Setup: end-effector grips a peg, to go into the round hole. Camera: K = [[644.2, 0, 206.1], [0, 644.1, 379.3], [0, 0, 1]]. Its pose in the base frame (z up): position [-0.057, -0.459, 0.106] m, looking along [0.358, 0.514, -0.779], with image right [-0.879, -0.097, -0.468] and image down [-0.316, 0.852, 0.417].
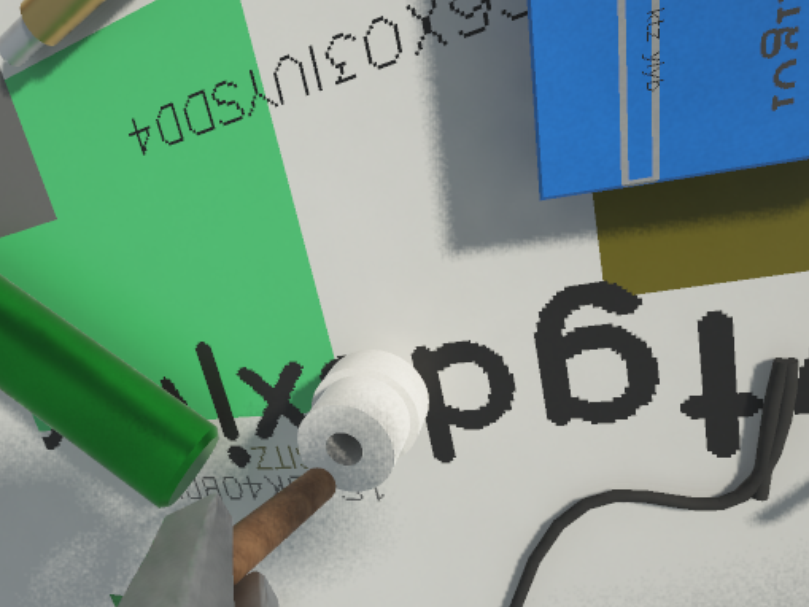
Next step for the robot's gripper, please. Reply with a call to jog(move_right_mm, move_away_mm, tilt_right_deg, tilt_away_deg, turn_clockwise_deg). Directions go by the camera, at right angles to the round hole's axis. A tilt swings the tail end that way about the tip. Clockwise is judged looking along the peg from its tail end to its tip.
jog(0.7, -2.7, 9, 13, 0)
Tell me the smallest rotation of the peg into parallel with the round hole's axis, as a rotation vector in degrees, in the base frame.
[-15, -5, 0]
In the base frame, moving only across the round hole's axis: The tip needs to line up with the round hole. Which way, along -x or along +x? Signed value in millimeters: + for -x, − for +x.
1.3
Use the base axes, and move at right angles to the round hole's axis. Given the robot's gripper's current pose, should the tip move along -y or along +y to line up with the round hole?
-y
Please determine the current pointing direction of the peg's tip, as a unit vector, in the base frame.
[-0.09, 0.25, -0.96]
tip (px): (319, 484)
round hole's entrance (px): (344, 449)
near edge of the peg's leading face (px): (327, 471)
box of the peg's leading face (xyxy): [303, 467, 335, 501]
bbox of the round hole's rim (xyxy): [325, 432, 362, 465]
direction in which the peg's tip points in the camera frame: [0.51, -0.16, 0.85]
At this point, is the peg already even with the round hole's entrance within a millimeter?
no
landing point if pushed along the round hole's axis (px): (336, 456)
